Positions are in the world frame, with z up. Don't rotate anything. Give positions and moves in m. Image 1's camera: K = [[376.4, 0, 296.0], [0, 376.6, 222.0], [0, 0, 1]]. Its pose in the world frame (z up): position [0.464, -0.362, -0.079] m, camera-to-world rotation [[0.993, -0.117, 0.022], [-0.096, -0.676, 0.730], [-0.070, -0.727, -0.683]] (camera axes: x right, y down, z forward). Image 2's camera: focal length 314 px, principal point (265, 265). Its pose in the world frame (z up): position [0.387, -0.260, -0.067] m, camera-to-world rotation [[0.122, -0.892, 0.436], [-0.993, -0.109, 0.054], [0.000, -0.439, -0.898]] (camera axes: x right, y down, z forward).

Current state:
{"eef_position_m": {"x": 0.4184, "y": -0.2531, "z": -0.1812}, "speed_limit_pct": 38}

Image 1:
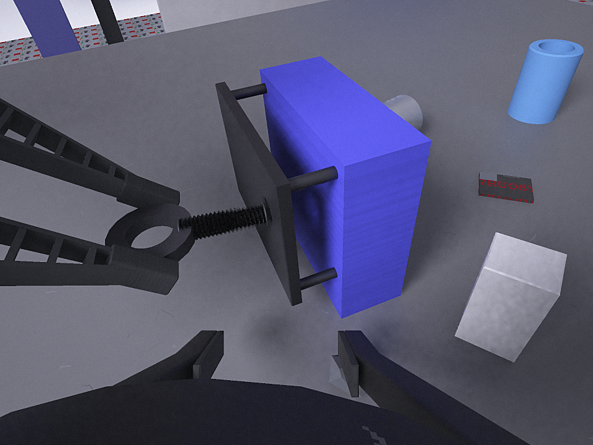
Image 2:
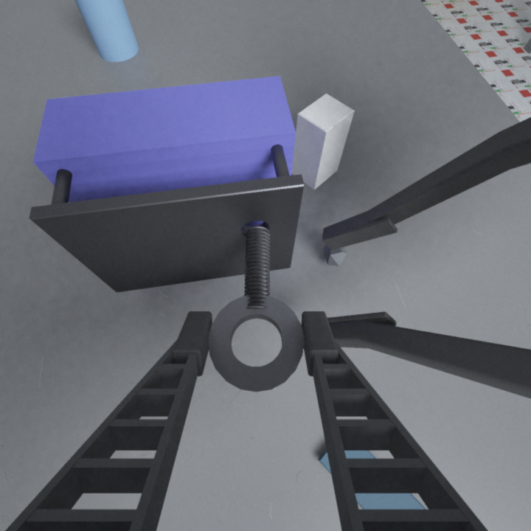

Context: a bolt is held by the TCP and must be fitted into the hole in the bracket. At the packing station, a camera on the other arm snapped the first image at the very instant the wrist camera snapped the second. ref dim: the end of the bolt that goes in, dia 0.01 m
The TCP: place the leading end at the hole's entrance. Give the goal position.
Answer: {"x": 0.4189, "y": -0.2518, "z": -0.1802}
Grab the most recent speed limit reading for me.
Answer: 38%
